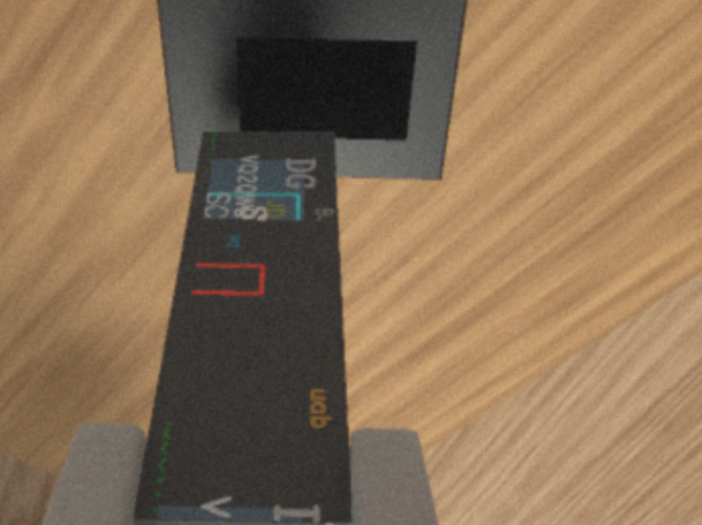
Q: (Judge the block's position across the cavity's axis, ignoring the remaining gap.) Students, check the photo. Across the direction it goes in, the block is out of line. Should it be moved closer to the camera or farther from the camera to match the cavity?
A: Closer
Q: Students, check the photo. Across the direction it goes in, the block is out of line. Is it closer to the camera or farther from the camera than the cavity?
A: Farther
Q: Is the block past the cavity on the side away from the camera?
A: Yes
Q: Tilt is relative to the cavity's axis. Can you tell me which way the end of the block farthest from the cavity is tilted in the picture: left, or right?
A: Right
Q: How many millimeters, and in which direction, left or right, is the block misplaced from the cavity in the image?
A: 8.8 mm, left
